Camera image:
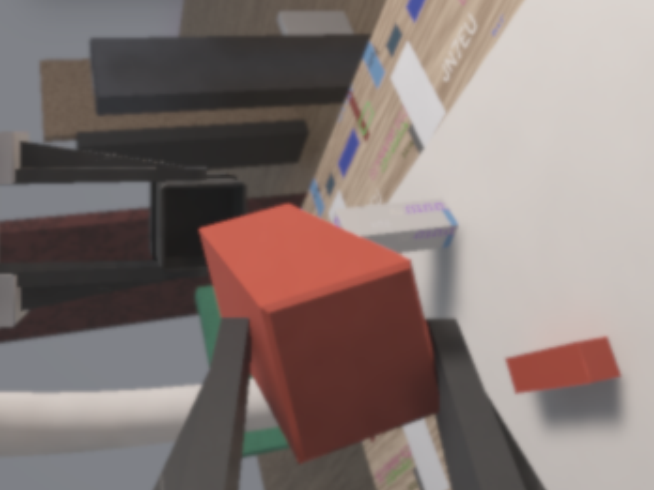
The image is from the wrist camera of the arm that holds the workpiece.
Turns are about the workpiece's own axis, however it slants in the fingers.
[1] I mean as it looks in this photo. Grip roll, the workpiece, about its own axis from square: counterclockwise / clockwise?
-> Counterclockwise
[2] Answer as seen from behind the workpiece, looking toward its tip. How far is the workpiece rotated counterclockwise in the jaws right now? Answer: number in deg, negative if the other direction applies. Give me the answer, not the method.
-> 13.6
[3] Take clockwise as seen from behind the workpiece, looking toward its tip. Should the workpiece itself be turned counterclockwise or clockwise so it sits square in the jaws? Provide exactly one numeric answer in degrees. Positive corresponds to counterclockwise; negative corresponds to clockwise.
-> -13.6
